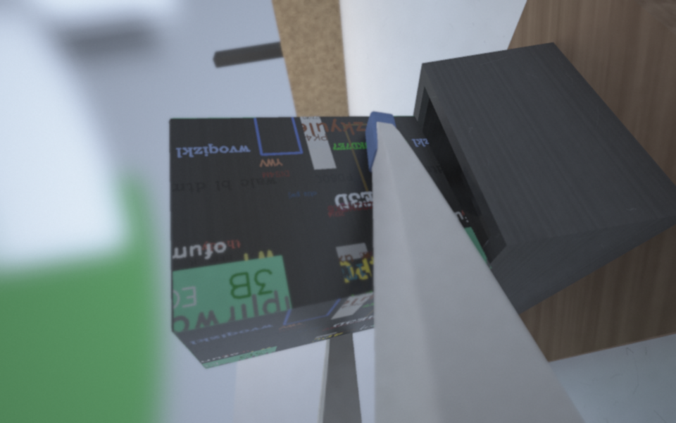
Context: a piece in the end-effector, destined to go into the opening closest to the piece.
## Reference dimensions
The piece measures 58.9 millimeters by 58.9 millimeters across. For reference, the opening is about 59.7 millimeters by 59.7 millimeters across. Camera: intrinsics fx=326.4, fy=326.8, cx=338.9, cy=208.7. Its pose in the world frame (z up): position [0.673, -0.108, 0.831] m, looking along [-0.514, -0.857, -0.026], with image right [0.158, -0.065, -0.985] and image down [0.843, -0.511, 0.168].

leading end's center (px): [411, 226]
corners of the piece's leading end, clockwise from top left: [415, 115], [493, 267], [407, 319], [367, 203]
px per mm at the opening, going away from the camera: 0.8
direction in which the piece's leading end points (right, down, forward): [0.94, -0.10, 0.32]
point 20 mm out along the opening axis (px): [386, 209]
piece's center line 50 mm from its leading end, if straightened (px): [285, 247]
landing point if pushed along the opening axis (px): [442, 220]

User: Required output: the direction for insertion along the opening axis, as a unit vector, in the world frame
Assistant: [0.00, 0.00, -1.00]

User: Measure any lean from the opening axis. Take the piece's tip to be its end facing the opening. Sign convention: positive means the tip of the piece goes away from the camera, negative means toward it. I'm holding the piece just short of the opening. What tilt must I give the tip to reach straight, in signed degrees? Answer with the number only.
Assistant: -17.7

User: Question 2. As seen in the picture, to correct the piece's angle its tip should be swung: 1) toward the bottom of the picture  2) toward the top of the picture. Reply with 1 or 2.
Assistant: 2

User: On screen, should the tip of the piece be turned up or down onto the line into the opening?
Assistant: up

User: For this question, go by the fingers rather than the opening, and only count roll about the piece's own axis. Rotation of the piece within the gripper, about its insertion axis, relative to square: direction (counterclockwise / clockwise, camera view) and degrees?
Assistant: clockwise, 11.8°

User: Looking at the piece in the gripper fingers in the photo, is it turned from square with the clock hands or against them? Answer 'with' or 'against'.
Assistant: with

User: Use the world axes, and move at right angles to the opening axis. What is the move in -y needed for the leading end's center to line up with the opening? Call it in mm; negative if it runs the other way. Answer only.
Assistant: 0

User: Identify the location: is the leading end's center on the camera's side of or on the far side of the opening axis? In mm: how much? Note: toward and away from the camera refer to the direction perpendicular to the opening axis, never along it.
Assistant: camera's side, 4 mm

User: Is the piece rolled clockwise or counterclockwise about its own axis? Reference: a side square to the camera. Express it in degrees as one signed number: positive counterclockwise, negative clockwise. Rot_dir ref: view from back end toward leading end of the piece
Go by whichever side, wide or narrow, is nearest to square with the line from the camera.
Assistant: 24.8

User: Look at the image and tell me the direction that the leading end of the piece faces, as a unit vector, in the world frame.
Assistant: [-0.10, -0.29, -0.95]

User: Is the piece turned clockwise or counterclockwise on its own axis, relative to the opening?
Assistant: clockwise
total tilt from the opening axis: 17.8°
